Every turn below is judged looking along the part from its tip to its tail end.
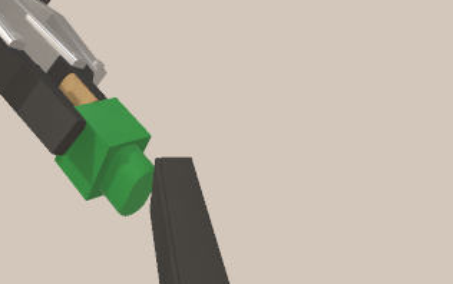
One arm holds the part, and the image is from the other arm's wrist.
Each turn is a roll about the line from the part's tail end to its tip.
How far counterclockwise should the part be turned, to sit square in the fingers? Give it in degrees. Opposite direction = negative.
-25
